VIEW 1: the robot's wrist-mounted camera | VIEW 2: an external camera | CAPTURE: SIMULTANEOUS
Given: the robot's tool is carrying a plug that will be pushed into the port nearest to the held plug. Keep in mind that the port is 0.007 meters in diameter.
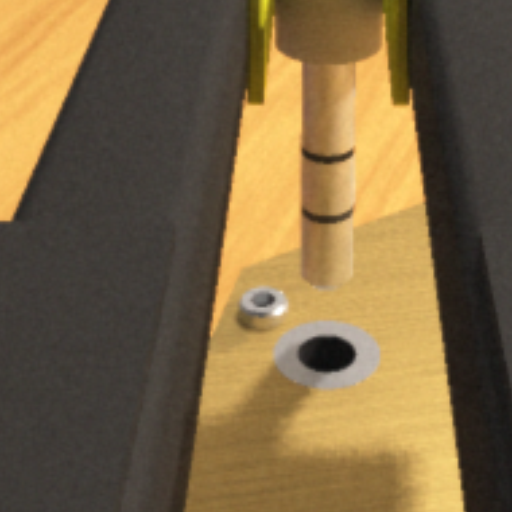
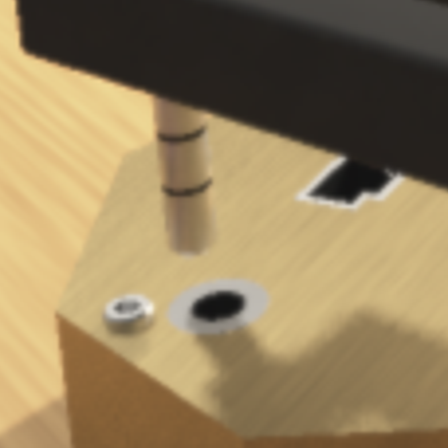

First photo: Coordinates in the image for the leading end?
[326, 279]
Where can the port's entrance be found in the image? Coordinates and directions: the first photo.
[326, 353]
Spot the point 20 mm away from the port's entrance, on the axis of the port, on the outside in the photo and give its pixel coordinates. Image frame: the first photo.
[328, 196]
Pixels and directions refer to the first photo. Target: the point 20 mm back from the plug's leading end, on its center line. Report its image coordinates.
[327, 122]
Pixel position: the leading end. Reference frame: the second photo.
[193, 247]
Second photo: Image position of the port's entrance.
[218, 306]
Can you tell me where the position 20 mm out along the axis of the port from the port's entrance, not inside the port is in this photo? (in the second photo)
[204, 165]
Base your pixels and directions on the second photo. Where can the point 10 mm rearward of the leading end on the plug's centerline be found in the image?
[186, 177]
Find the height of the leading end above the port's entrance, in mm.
7.5 mm
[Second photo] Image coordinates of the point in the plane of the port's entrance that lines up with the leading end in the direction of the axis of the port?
[199, 299]
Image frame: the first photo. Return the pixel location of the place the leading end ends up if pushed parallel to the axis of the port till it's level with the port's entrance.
[326, 336]
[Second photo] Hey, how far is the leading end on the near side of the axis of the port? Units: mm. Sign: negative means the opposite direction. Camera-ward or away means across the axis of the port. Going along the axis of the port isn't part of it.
-2.4
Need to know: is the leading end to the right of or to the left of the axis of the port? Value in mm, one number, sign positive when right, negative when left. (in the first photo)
-0.1
